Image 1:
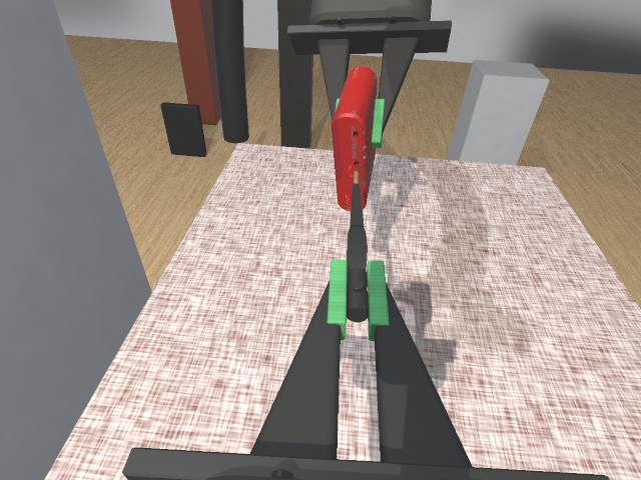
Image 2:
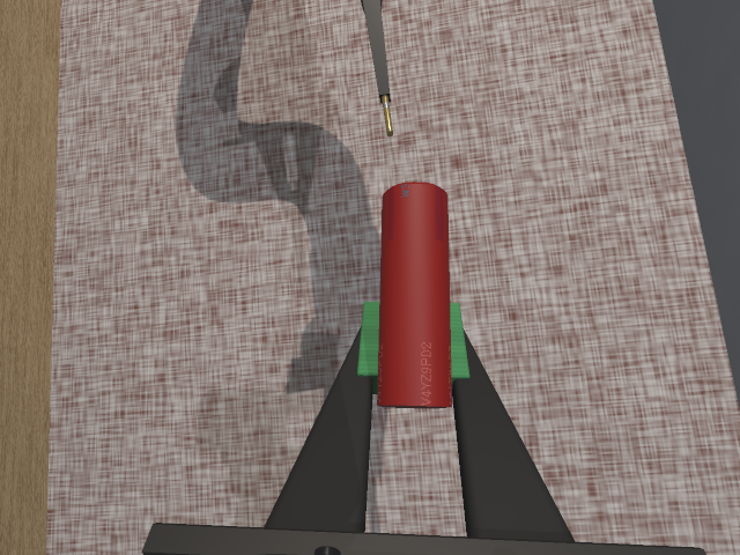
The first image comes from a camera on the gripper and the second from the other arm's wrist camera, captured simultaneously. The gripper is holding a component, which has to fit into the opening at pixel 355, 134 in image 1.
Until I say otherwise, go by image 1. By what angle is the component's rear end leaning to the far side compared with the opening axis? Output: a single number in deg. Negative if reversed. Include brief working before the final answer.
If it were straight, the component would be seen about 38° from end-on
It's seen about 31° from end-on
Its rear end leans 38 - 31 = 7° to the near side, so its leading end points to the far side
=> -7
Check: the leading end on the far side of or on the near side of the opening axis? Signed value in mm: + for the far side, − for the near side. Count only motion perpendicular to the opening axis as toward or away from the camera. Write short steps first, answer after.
Image 1: leading end at [355, 174], opening at [355, 134]
Image 2: leading end at [390, 133], opening at [400, 199]
Let g be the gap along the axis, d the offset away from image 1's camera, and s the offset to the right in image 1
s ≈ 5.1 mm
In image 1 it looks 18.8 mm out along the axis: 0.54 g + 0.84 d - 0.02 s = 18.8
In image 2 it looks 21.0 mm out along the axis: 0.9 g - 0.43 d - 0.09 s = 21.0
Solving: g = 26.5 mm, d = 5.5 mm
=> 5.5
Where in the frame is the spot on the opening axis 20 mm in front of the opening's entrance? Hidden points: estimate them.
[350, 155]
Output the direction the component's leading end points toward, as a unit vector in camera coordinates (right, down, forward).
[0.06, -0.65, 0.76]
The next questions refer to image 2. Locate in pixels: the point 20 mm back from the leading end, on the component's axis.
[382, 79]
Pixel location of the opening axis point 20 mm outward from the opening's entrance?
[401, 140]
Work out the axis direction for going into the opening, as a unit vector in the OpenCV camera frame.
[-0.03, 0.96, -0.28]
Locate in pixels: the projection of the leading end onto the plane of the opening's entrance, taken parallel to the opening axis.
[388, 208]
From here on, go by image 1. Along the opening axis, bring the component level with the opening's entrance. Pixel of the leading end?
[362, 145]
